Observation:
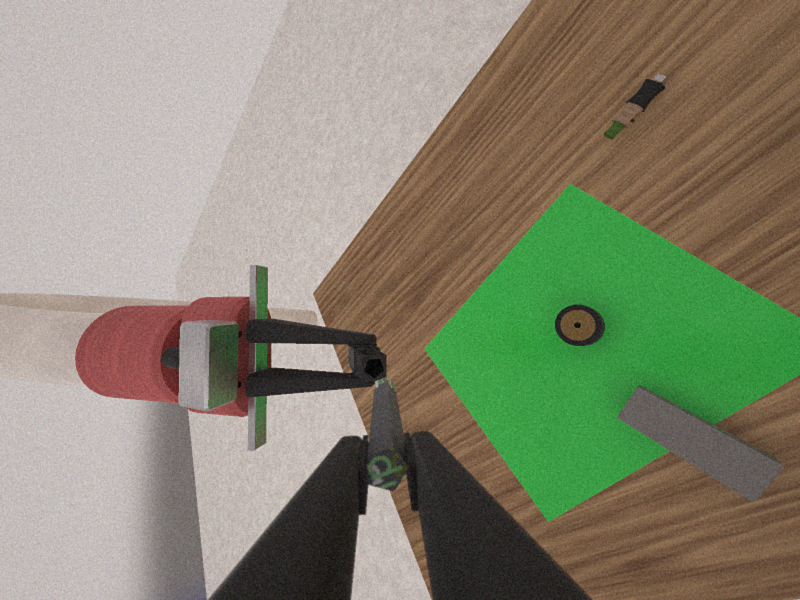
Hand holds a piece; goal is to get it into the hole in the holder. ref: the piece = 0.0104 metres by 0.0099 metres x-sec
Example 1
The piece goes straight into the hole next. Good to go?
Not yet. Tilt the piece's back end 13° right, pivoting on its tip. Twist it 19° clockwise, as seen from its back end. Move the piece 1.0 mm right and 4.3 mm up in the image. Then slide it straight in.

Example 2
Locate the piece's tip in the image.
(384, 387)

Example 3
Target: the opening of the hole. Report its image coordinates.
(374, 367)

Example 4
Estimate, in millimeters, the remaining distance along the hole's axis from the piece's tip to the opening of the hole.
28.6 mm

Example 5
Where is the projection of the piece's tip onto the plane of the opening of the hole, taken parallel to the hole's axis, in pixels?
(372, 375)

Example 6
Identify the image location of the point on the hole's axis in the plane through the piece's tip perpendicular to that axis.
(386, 378)

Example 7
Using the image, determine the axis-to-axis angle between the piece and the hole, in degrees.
13
